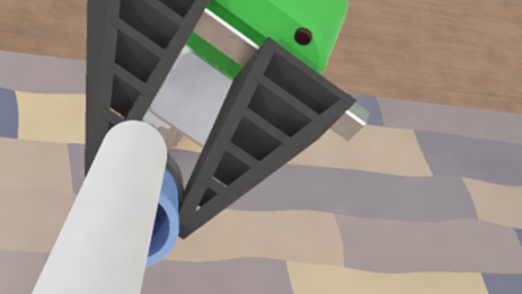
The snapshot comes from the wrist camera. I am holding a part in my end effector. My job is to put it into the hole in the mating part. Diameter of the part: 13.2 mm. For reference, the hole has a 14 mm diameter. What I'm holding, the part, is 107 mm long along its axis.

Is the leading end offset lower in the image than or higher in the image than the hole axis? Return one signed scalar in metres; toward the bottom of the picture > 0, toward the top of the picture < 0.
-0.0154
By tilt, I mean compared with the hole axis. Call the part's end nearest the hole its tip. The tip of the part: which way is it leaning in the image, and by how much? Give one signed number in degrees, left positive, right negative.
-2.9°
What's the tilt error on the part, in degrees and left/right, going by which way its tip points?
2.9° right
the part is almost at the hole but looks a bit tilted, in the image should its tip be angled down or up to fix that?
its tip should be angled down.
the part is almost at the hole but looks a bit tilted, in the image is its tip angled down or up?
its tip is angled up.
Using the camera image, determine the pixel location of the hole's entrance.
(136, 227)
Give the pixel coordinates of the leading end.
(134, 153)
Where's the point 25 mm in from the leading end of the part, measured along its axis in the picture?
(122, 188)
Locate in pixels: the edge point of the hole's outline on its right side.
(169, 226)
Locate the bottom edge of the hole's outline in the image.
(137, 259)
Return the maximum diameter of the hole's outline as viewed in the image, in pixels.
68
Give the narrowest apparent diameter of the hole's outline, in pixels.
65
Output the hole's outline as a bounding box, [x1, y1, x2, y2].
[102, 194, 169, 259]
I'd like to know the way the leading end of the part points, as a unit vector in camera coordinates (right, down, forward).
[0.00, -0.42, 0.91]
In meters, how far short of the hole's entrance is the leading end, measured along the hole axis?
Unclear from nearly end-on: about 0.0000 to 0.0070 m. A look from the side would settle it.
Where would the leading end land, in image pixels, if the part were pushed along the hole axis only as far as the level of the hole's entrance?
(134, 152)
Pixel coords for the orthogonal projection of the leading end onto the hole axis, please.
(136, 227)
